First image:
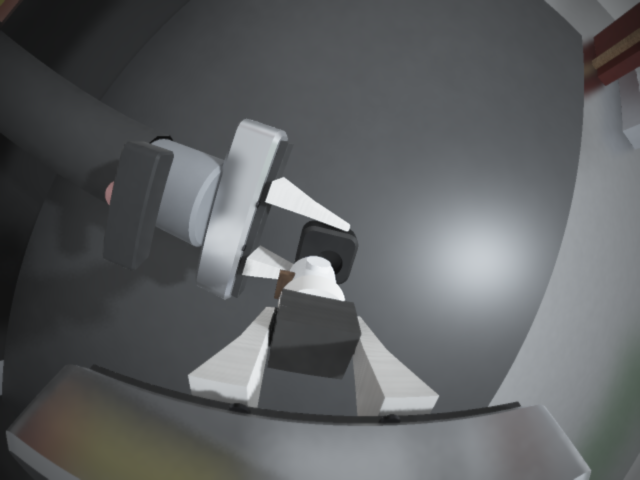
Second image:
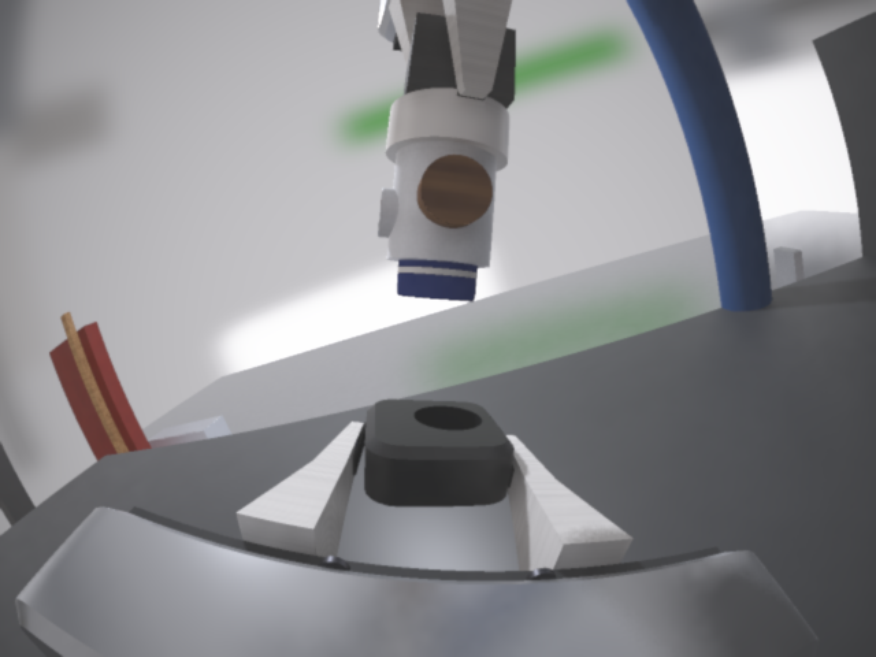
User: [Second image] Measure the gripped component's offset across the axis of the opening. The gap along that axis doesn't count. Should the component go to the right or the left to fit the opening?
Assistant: It should go to the right.
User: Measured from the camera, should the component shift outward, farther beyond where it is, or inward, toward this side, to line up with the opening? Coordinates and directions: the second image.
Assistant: Outward
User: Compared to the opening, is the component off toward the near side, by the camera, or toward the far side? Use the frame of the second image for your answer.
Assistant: Toward the near side, 14.2 mm.
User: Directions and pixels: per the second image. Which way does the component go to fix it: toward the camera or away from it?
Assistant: Away from the camera, 14.2 mm.
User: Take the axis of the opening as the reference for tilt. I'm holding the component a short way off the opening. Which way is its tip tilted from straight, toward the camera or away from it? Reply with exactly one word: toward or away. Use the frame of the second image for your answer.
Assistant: toward
